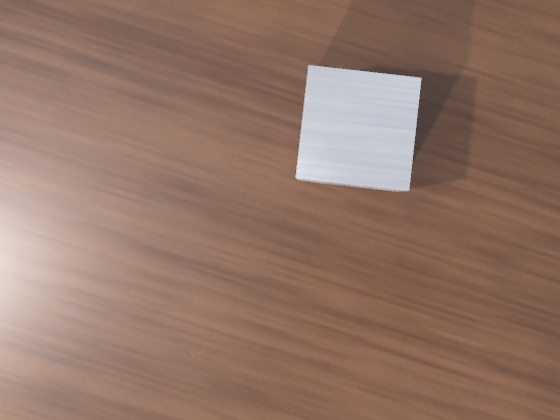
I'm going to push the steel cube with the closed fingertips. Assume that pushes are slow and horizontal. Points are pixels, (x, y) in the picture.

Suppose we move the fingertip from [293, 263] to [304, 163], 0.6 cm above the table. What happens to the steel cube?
It slides, and turns clockwise by about 15° (seen from above).
